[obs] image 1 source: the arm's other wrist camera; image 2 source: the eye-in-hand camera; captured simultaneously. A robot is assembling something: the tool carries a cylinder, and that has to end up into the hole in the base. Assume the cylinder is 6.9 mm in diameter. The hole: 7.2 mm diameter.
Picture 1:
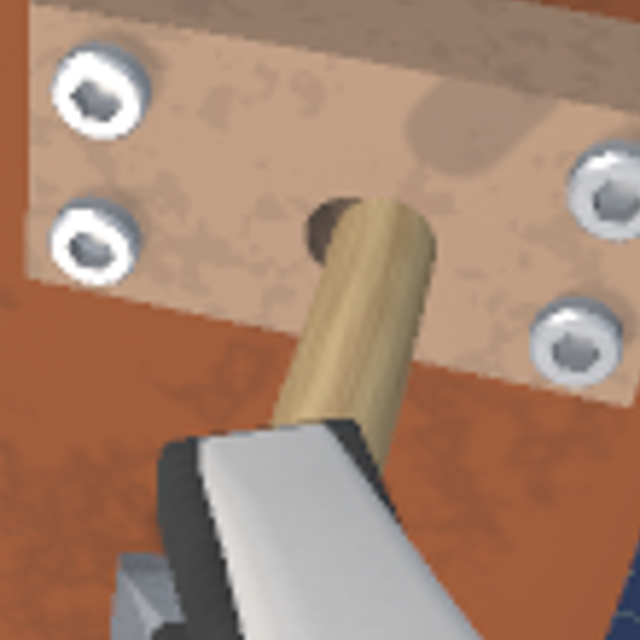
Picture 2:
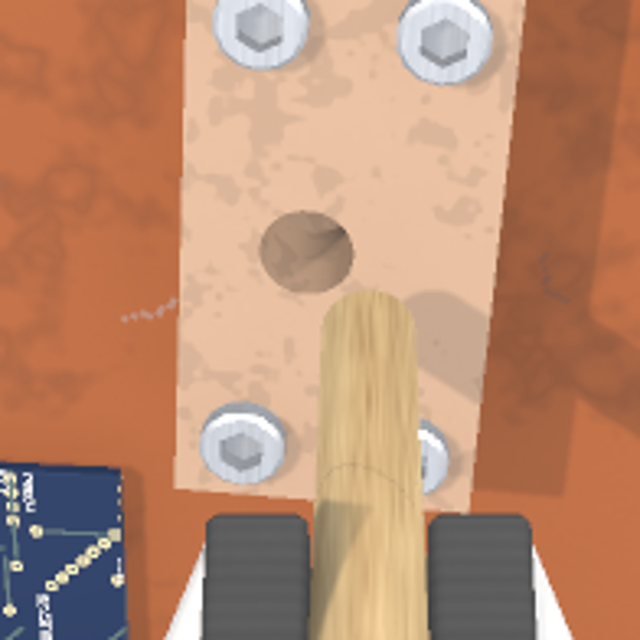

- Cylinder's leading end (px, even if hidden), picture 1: (386,240)
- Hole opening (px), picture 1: (354,239)
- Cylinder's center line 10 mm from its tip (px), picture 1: (361,330)
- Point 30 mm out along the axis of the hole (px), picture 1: (270,549)
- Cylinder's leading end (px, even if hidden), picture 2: (368,328)
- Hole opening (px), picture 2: (306,253)
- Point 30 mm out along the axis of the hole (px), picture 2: (268,480)
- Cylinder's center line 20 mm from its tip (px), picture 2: (368,479)
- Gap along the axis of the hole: 6.3 mm
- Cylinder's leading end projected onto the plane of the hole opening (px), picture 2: (372,286)
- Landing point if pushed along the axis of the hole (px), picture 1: (398,185)

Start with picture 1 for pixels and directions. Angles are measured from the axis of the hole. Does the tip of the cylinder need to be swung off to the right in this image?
No.

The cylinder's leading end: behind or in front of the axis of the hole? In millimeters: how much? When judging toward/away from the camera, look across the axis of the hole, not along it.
5.3 mm in front

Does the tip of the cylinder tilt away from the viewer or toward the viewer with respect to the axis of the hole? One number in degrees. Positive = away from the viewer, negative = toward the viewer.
+3
